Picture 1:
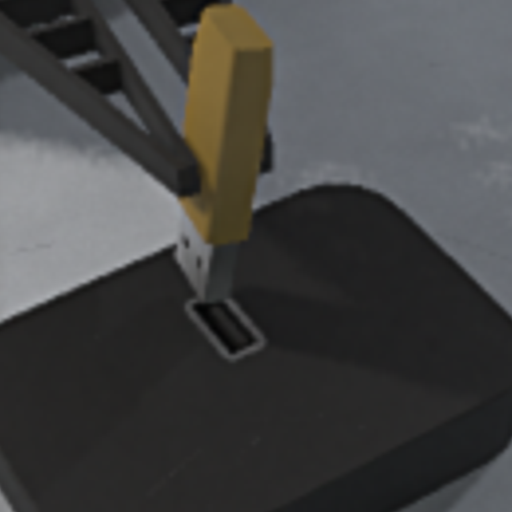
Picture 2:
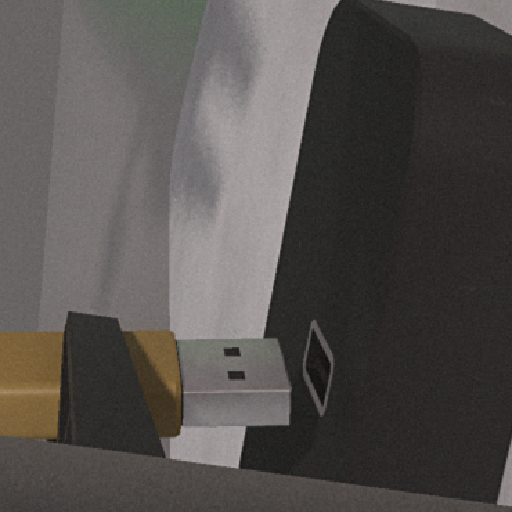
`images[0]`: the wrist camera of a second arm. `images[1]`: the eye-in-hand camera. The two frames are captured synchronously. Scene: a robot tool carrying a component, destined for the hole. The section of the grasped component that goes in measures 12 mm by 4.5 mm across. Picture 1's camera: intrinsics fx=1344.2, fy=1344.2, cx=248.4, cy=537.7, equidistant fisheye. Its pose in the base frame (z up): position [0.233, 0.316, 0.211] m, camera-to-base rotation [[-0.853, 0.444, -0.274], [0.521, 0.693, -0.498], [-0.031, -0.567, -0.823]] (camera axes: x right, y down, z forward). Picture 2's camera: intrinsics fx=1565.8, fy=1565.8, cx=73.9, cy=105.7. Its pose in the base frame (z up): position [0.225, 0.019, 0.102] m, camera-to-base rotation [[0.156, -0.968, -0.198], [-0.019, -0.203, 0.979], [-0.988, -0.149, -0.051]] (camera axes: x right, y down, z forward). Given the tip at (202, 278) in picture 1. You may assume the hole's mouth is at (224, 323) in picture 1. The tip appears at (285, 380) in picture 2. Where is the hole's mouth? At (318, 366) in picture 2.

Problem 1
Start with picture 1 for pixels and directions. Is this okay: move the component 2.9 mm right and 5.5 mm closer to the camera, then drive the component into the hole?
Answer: No. Tilt the component's back end 9.4° left and 3.5° closer to the camera, pivoting on its tip. Twist it 8.0° counterclockwise, as seen from its back end. Then make that move, and slide it straight in.
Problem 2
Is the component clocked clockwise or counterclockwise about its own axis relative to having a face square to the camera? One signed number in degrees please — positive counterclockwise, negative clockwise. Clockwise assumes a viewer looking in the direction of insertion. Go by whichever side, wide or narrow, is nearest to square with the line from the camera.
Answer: 27.3
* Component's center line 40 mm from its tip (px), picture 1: (233, 57)
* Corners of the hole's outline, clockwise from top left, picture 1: (189, 306), (218, 293), (260, 342), (231, 356)
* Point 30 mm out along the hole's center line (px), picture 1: (214, 175)
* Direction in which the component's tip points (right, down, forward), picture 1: [-0.13, 0.62, 0.77]
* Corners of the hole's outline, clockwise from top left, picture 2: (312, 326), (332, 365), (323, 408), (304, 367)
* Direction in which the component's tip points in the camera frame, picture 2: [1.00, -0.02, -0.01]
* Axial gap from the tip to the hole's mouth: 4.9 mm
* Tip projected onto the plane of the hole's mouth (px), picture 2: (327, 386)
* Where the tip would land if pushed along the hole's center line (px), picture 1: (204, 300)
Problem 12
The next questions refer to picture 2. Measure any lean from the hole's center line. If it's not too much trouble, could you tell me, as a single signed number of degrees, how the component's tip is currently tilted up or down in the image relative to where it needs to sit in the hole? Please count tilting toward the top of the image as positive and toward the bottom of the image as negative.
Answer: +8.9°
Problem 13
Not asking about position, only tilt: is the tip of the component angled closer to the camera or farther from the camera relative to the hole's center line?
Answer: Closer
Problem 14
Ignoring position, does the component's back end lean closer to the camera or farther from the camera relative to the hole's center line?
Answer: Farther
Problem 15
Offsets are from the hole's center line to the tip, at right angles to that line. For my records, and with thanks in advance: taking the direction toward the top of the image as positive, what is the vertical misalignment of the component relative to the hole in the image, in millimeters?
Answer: -2.1 mm
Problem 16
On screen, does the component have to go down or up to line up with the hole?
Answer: Up
